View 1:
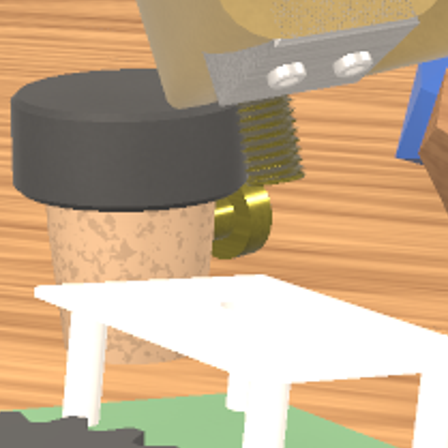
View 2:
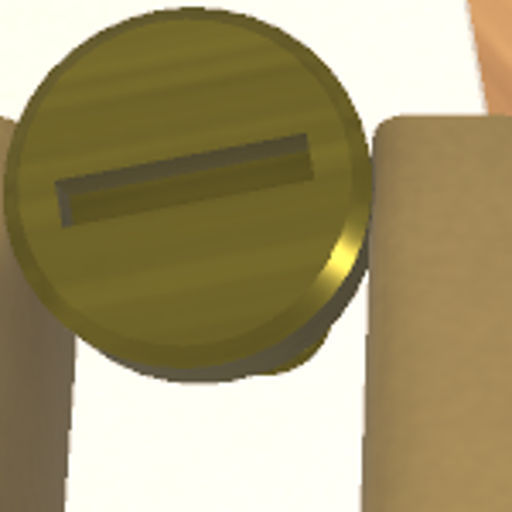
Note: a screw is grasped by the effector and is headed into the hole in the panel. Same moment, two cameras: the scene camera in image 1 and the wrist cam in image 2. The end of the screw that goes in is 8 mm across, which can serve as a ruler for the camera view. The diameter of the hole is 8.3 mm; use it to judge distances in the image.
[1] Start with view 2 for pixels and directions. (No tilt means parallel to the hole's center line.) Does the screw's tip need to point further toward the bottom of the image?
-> No

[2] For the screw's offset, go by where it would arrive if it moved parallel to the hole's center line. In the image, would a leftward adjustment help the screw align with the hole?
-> No

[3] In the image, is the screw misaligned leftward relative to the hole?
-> Yes

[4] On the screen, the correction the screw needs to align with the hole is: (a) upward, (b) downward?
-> (a) upward

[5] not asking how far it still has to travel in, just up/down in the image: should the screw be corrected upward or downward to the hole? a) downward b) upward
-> b

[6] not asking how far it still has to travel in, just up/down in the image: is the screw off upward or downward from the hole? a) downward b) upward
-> a

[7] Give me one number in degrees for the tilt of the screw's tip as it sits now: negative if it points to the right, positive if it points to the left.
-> -11.4°

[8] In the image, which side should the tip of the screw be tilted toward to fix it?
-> Left

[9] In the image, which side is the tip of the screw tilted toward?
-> Right
